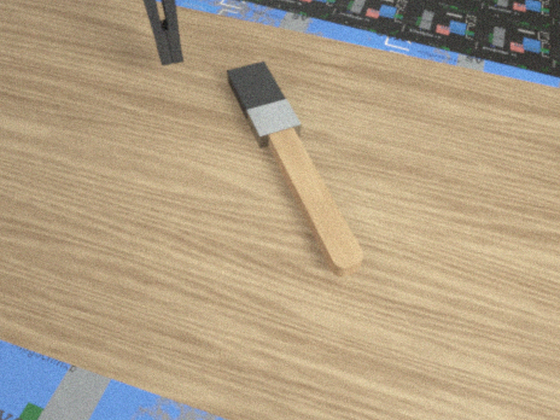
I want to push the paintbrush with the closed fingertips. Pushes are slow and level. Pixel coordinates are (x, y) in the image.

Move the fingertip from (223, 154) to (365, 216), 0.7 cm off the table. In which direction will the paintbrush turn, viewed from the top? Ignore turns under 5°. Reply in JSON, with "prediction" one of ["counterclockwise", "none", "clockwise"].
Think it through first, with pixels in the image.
In the image, it goes mostly right.
The center of mass is at (284, 143).
The push's line passes below the center of mass.
Pushing right, below the center of mass, turns it counterclockwise.
Answer: {"prediction": "counterclockwise"}
